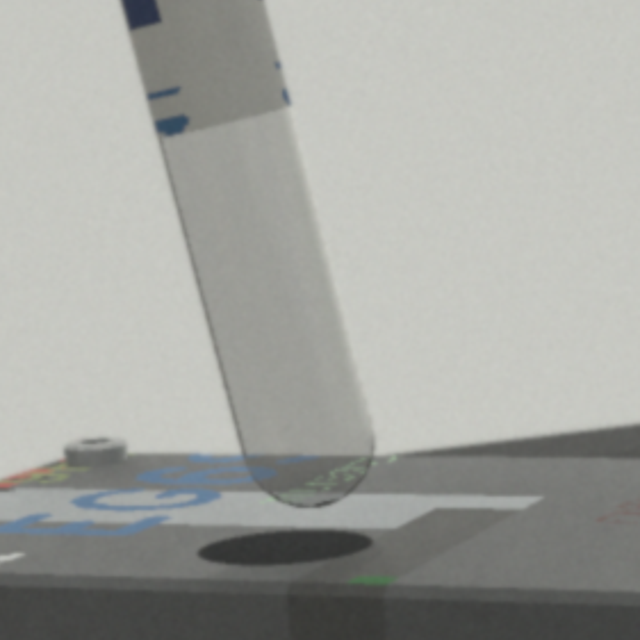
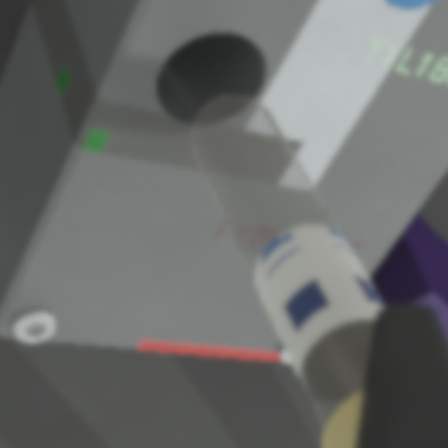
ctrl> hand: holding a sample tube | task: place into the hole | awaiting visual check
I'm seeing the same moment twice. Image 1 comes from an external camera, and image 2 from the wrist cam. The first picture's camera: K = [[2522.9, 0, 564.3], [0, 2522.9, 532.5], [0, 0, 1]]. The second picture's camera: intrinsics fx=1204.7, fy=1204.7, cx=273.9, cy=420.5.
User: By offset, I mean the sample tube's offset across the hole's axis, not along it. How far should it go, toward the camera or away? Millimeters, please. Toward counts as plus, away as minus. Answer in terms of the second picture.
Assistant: +4 mm

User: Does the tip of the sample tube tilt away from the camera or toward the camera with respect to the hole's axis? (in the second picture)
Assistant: Away

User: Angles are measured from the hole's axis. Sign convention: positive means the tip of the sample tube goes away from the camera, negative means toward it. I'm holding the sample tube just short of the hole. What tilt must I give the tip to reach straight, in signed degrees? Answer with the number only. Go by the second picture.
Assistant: -10
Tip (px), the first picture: (324, 504)
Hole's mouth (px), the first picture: (285, 547)
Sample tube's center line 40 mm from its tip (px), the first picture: (206, 52)
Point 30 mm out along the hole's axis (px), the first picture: (261, 202)
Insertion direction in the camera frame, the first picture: [0.05, 0.98, 0.20]
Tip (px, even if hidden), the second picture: (223, 117)
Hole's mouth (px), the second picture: (211, 80)
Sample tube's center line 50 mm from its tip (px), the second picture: (349, 355)
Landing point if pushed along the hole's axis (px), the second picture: (216, 100)
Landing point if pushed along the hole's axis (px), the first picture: (327, 542)

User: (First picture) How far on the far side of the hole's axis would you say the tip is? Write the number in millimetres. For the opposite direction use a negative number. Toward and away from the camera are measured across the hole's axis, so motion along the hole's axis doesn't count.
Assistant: 1
